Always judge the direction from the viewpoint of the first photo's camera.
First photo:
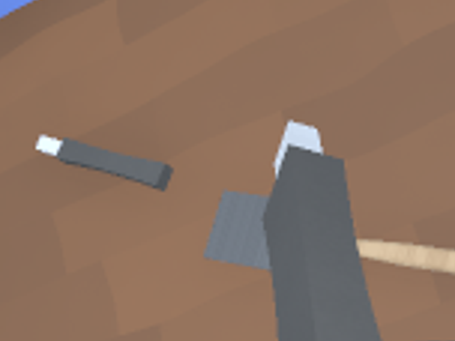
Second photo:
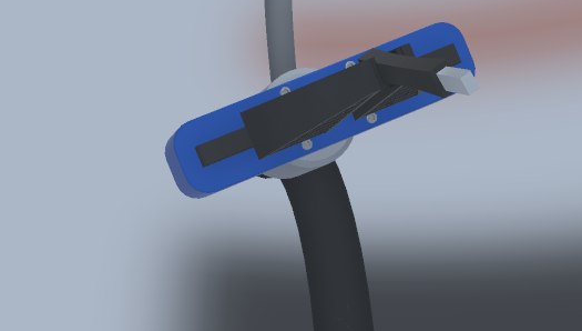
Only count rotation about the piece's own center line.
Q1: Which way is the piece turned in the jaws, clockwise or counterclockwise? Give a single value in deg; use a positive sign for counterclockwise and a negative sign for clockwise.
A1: -15.2
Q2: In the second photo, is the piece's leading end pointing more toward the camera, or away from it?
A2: Toward
